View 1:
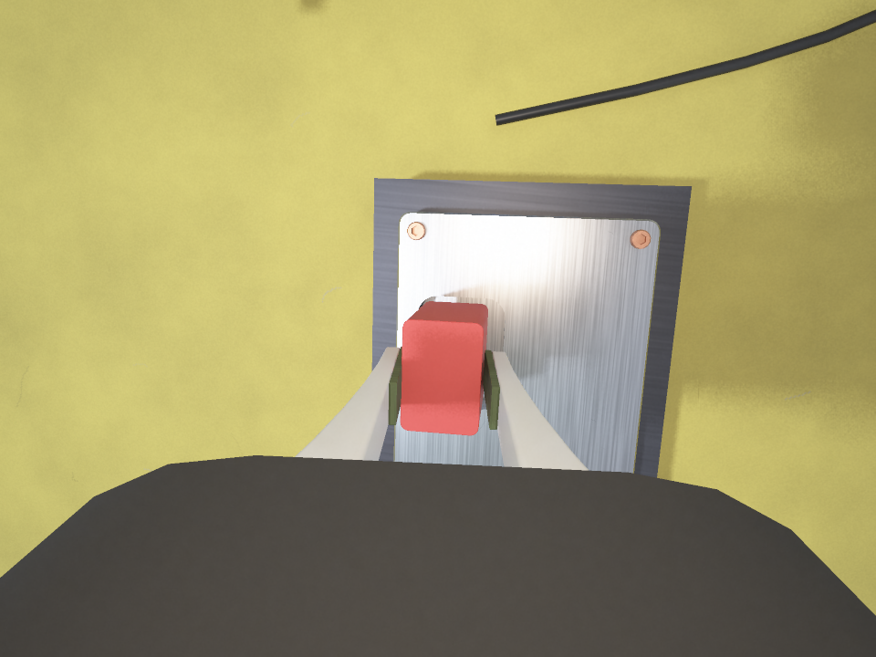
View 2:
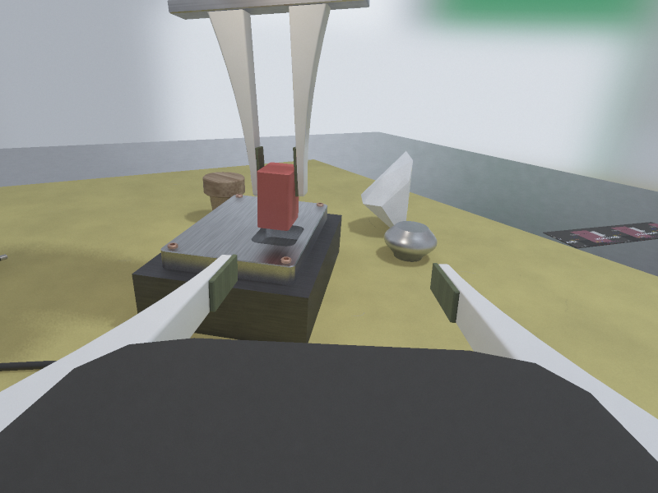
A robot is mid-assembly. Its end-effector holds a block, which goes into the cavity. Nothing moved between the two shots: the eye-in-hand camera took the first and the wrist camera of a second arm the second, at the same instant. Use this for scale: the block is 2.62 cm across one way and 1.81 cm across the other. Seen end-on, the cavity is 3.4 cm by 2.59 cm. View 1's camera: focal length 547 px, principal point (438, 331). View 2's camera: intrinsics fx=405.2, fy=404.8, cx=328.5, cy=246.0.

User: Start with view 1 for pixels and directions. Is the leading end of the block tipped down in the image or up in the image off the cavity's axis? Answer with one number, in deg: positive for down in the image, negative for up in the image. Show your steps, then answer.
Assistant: Leading end at (453, 348)
30 mm back along its center line: (441, 376)
If it were straight, that would be at (441, 376)
The difference has a component of 0.2 px up in the image
At about 4.24 px/mm, that's 0.2 / 4.24 = 0.0 mm
Its back end leans asin(0.0 / 30) = 0° that way
Answer: 0
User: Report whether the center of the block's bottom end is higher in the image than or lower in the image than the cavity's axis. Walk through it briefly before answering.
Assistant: Leading end at (453, 348), cavity at (459, 353)
Gap along the axis ≈ 9.2 mm
Pushed straight in, it lands at (456, 341)
Its miss has a component of 11.7 px up in the image
Scale that way ≈ 3.27 px/mm
Offset = 11.7 / 3.27 = 3.6 mm
Answer: higher
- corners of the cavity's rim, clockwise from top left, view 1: (418, 295), (506, 299), (499, 410), (415, 404)
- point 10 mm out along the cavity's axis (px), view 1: (456, 361)
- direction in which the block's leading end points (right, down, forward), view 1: [0.12, -0.18, 0.98]
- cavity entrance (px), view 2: (278, 233)
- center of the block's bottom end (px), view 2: (278, 221)
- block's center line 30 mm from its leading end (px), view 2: (279, 170)
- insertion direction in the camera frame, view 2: [-0.06, 0.92, 0.40]
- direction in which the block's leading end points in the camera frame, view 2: [-0.06, 0.92, 0.40]
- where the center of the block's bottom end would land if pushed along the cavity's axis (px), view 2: (278, 236)
